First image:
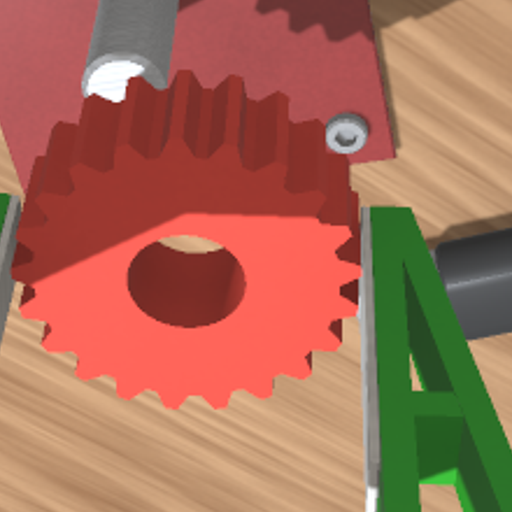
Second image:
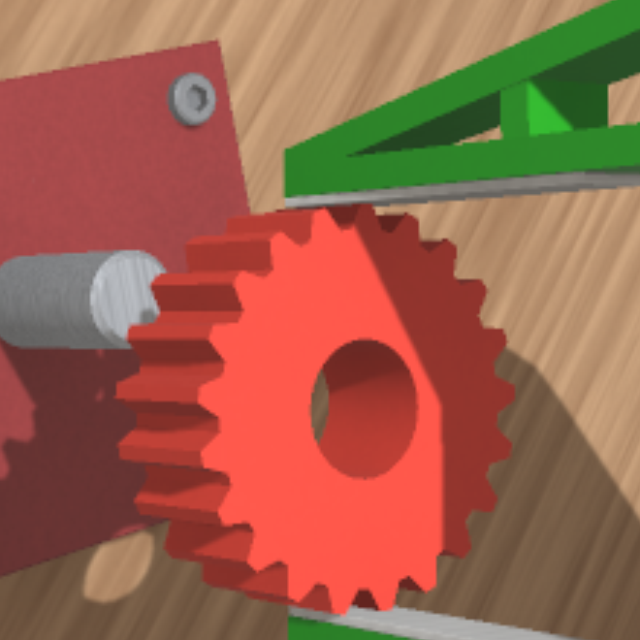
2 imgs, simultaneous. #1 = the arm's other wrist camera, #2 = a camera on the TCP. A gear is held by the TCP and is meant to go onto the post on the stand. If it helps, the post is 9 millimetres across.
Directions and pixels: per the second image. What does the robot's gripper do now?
Shift the gear 9 mm up in the image and 1 mm towards the camera. Then push it straight on.
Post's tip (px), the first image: (123, 91)
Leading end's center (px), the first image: (194, 208)
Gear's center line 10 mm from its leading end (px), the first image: (187, 276)
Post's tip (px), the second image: (136, 299)
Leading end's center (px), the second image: (277, 404)
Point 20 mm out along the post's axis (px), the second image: (272, 297)
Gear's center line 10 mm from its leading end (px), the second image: (357, 408)
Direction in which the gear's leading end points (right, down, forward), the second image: [-0.54, 0.00, 0.84]
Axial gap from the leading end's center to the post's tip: 20 mm
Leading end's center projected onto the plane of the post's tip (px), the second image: (141, 397)
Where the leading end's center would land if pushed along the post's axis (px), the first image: (205, 91)
